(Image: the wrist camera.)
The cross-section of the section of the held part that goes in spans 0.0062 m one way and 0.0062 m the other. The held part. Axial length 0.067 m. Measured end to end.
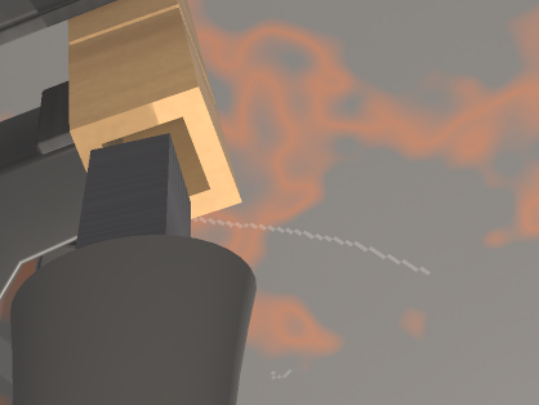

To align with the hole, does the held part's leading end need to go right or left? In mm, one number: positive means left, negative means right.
-1.2

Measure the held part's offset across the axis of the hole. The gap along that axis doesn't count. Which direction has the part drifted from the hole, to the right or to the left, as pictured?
It has drifted to the left.

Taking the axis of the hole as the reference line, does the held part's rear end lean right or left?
left

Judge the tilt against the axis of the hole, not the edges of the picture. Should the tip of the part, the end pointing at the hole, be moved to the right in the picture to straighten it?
No

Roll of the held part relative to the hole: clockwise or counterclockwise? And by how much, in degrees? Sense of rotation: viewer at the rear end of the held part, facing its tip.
4 deg clockwise

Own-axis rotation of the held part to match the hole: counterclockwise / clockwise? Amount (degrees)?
4 deg counterclockwise

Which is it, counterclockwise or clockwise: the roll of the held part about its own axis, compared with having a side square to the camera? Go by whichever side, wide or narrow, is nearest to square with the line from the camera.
counterclockwise

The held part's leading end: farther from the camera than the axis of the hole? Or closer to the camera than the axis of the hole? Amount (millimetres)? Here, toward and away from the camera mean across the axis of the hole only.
0.3 mm farther

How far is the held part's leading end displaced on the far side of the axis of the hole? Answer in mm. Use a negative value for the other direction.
0.3

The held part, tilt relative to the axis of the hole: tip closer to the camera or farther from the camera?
closer

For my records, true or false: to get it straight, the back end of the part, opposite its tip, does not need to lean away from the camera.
True

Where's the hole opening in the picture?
[156, 166]

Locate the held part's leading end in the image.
[141, 174]

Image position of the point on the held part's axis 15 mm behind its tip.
[132, 286]

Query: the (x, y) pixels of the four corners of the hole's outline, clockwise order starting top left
[101, 144], [182, 116], [210, 189], [130, 215]

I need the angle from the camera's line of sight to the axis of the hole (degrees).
27

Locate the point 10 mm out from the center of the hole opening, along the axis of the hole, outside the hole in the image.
[166, 231]

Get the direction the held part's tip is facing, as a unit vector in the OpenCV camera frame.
[0.13, -0.36, 0.92]

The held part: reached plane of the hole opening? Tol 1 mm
yes

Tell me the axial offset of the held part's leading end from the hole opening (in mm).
0.5

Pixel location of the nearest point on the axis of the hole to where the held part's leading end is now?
[156, 169]

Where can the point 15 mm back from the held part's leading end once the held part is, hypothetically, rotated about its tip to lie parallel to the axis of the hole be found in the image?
[154, 279]

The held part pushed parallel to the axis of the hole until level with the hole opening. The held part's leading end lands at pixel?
[140, 171]

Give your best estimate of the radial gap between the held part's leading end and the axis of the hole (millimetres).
1.3

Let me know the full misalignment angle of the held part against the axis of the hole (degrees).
6
